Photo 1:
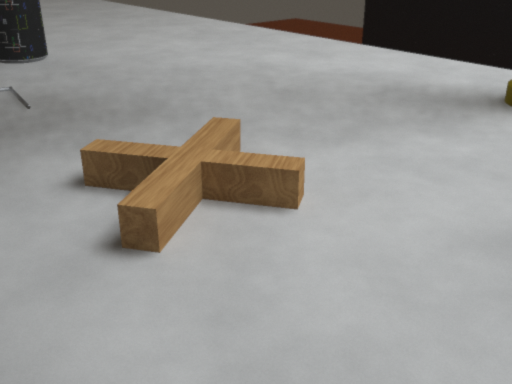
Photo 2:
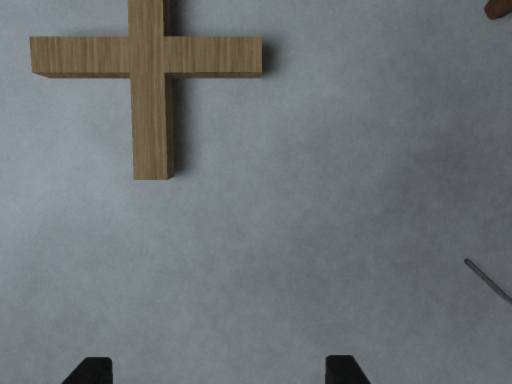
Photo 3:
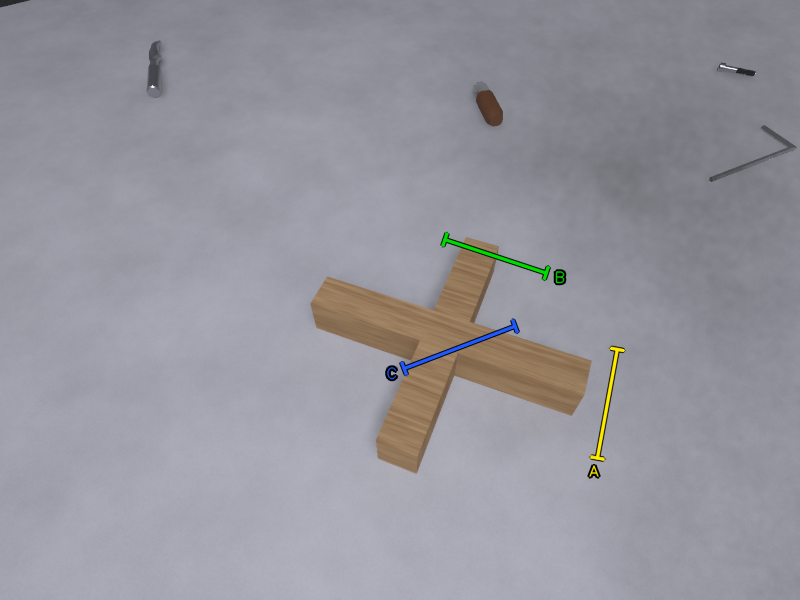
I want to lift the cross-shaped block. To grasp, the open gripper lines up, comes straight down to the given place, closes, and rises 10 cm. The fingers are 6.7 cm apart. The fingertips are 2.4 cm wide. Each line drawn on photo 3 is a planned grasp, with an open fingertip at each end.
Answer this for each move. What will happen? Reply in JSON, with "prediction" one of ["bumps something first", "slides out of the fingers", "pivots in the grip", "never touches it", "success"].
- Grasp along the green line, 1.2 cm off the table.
{"prediction": "success"}
